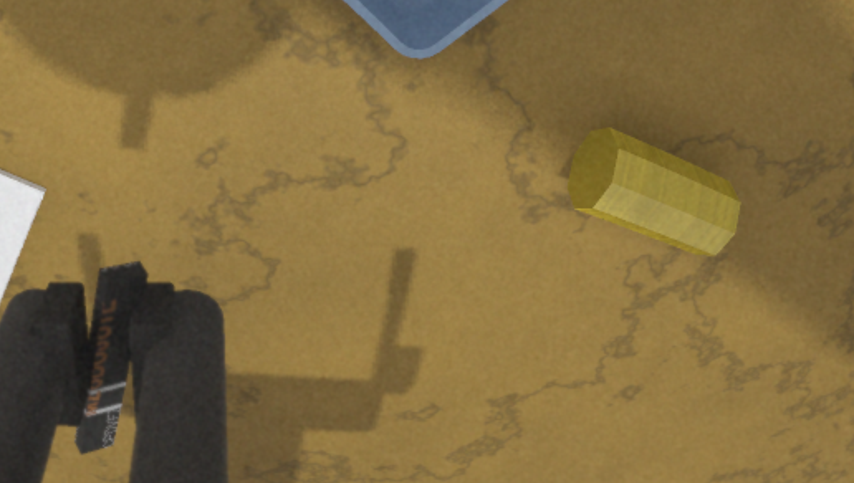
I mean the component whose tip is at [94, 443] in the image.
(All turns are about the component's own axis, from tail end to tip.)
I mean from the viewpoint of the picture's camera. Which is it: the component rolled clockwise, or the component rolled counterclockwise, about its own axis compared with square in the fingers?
Counterclockwise
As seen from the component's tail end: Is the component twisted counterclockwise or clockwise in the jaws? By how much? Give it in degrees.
Counterclockwise, 29.0°
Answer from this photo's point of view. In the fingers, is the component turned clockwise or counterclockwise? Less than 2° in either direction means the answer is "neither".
Counterclockwise
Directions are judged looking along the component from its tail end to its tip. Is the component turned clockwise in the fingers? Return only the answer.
No
